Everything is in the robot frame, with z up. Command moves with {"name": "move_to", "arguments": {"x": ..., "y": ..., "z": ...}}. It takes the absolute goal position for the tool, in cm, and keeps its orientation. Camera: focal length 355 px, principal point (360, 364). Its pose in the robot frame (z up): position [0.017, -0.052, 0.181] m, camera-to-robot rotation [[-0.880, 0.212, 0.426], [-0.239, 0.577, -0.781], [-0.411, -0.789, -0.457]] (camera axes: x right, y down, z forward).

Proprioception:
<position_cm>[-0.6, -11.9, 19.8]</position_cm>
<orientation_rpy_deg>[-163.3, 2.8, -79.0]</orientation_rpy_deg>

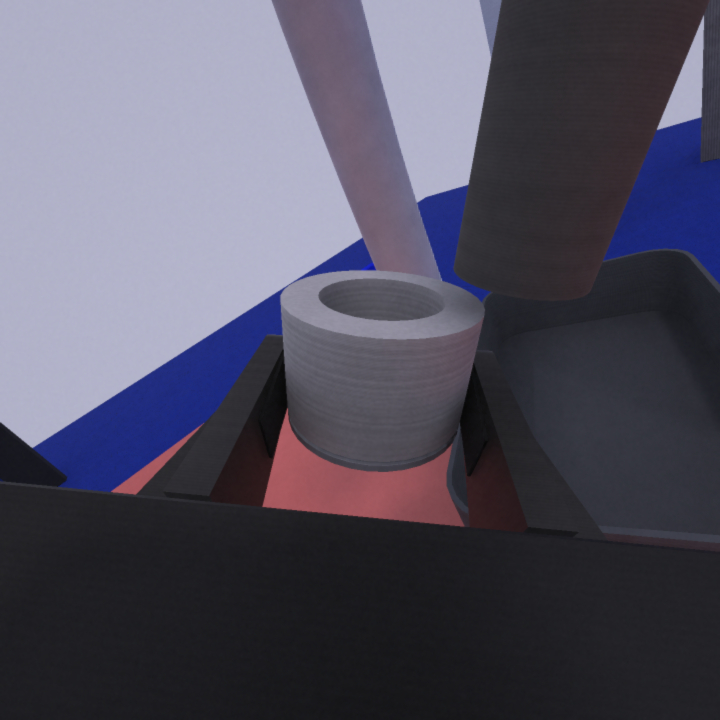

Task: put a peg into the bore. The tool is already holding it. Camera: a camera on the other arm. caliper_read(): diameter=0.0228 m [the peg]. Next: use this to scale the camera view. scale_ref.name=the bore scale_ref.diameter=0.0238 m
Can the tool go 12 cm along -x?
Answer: {"name": "move_to", "arguments": {"x": -12.6, "y": -11.9, "z": 19.8}}
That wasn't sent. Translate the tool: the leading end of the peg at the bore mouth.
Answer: {"name": "move_to", "arguments": {"x": 1.7, "y": -11.4, "z": 20.4}}
